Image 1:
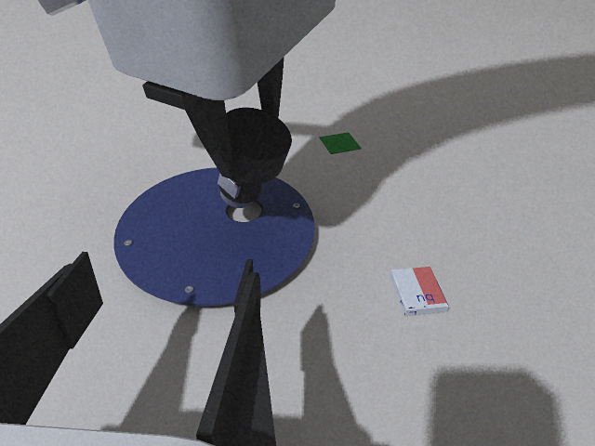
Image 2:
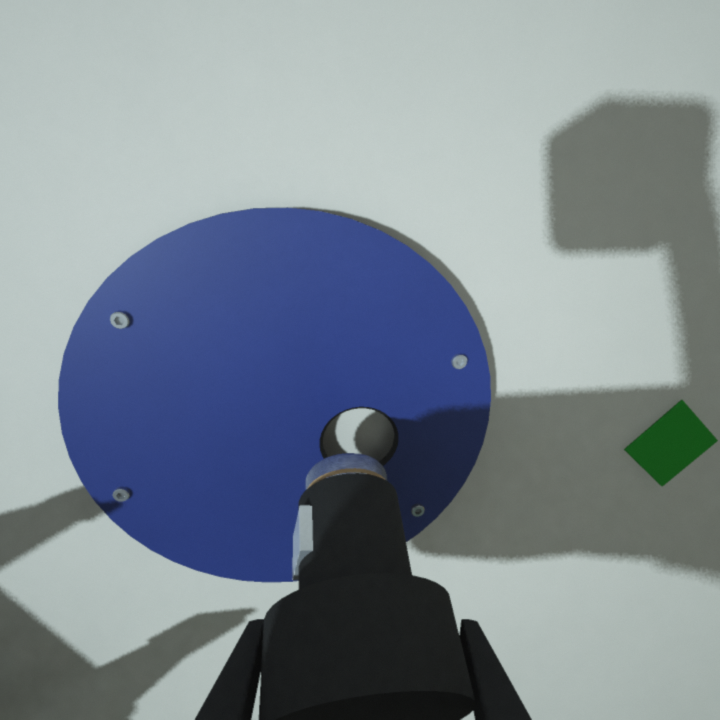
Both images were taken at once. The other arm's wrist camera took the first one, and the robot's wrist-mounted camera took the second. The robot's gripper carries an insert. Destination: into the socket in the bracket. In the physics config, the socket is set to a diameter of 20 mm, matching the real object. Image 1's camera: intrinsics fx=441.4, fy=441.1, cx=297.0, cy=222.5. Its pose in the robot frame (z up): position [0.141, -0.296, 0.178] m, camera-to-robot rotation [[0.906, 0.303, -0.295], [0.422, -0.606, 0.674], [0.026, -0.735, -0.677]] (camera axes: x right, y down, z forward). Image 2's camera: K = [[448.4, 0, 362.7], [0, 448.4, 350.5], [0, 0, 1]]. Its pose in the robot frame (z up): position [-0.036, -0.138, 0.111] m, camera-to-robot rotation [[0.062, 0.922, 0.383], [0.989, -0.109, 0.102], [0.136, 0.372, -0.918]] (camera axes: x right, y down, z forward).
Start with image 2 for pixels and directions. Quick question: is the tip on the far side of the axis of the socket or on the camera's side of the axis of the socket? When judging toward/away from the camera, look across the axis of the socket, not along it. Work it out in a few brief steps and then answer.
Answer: Image 2: tip at [345, 476], socket at [359, 441]
Image 1: tip at [237, 194], socket at [244, 209]
Let g be the gap along the axis, d the offset away from image 2's camera, and s the offset to the right in image 2
s ≈ -5.1 mm
In image 2 it looks 7.4 mm out along the axis: 0.56 g + 0.83 d + 0.03 s = 7.4
In image 1 it looks 8.4 mm out along the axis: 0.76 g - 0.3 d + 0.58 s = 8.4
Solving: g = 14.6 mm, d = -0.8 mm
=> camera's side

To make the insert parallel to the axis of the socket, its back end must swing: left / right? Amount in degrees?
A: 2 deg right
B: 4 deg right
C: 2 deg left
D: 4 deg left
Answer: B

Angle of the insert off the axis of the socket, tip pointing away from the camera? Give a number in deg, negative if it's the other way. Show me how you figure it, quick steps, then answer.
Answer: Tip at [345, 476]
30 mm back along its center line: [358, 610]
If it were straight, that would be at [362, 580]
The difference has a component of 34.7 px away from the camera
At about 3.8 px/mm, that's 34.7 / 3.8 = 9.1 mm
Its back end leans asin(9.1 / 30) = 18° that way, so its tip points towards the camera
=> -18
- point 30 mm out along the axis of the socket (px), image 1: [241, 167]
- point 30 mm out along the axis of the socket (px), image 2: [377, 520]
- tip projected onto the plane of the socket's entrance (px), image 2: [340, 443]
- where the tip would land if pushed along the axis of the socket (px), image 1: [239, 214]
